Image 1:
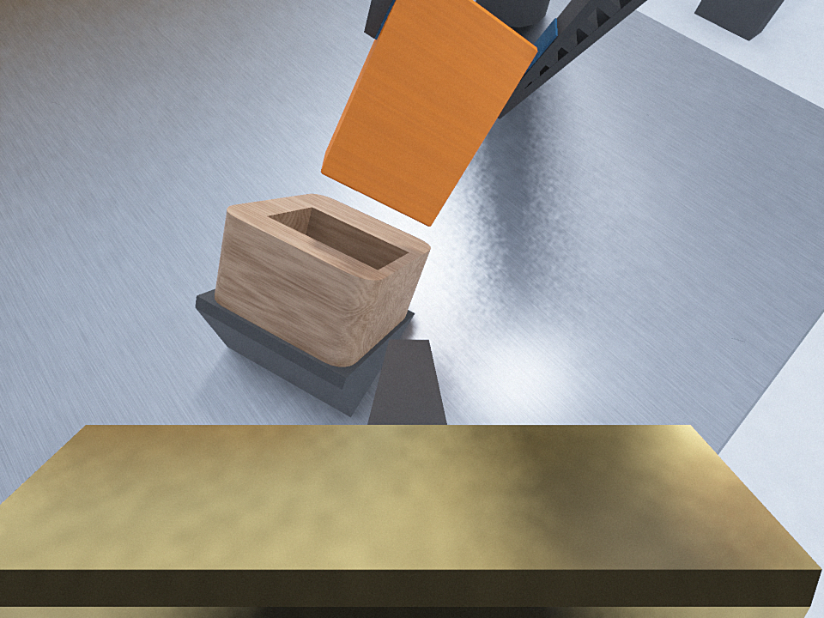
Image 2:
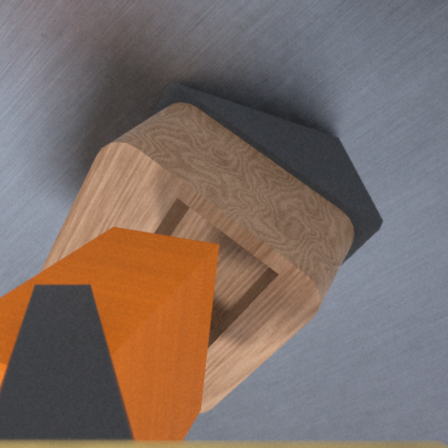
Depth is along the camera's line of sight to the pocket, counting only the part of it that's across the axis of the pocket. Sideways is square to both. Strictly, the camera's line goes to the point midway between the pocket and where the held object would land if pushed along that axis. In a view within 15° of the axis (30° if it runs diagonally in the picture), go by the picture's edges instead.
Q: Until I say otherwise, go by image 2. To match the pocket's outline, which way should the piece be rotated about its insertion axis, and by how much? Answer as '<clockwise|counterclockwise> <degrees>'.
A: clockwise 30
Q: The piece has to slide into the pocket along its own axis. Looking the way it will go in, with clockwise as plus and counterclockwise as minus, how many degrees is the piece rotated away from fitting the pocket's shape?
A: -30°
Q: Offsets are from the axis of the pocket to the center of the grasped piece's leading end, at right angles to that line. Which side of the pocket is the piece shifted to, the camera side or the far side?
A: The camera side, 10.8 mm.
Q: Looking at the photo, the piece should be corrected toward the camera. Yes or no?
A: No
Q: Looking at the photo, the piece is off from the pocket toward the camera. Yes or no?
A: Yes
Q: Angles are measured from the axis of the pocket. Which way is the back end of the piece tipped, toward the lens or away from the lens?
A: Toward the lens
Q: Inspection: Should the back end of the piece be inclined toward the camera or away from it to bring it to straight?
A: The back end should be inclined 11° away from the camera.
